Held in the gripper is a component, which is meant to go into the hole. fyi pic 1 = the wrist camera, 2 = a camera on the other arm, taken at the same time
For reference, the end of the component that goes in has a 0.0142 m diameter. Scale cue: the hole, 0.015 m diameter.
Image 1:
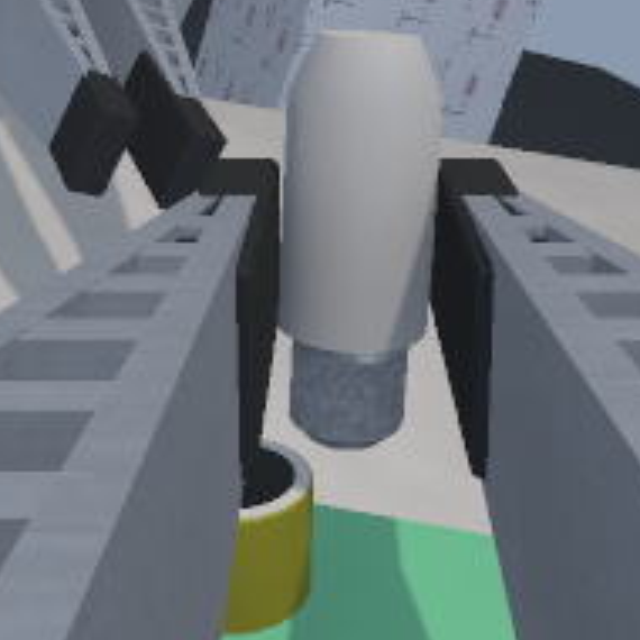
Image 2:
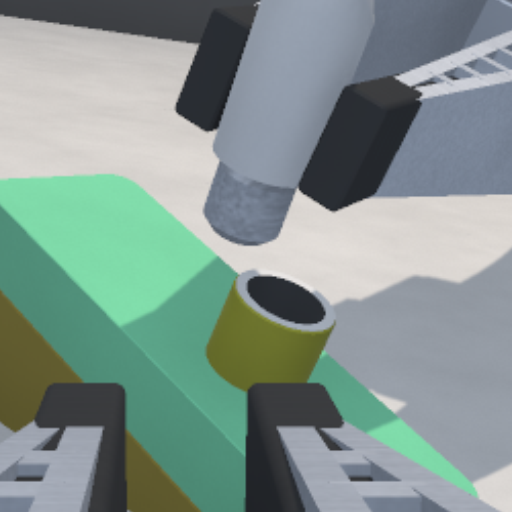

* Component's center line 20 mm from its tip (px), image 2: (274, 129)
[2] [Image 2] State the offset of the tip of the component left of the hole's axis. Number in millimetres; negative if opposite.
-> 12.7
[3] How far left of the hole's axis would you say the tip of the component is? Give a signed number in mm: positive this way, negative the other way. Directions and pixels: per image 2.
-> 12.7
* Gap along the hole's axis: 6.3 mm
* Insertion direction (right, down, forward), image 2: [-0.32, 0.79, 0.53]
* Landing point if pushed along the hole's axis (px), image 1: (343, 476)
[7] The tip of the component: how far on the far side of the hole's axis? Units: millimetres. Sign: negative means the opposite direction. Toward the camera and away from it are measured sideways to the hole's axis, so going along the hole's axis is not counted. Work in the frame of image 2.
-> 4.6
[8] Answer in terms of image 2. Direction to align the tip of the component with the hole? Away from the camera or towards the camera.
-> Towards
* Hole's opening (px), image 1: (235, 475)
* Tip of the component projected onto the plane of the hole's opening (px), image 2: (225, 260)
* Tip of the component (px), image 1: (344, 430)
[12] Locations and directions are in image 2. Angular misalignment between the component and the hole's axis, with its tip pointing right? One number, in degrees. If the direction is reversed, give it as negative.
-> 2
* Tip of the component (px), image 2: (237, 231)
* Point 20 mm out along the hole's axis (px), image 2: (330, 202)
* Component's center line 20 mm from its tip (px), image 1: (354, 276)
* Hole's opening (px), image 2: (285, 299)
